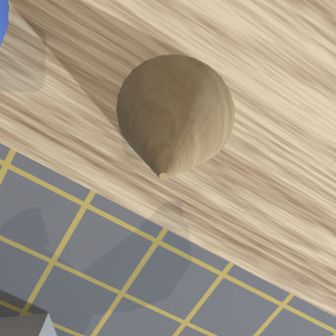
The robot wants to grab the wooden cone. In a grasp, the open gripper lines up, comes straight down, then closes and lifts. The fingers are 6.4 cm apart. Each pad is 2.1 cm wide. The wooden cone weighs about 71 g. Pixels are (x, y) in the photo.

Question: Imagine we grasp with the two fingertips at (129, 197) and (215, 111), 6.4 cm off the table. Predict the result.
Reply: It's held firmly, and lifts cleanly.
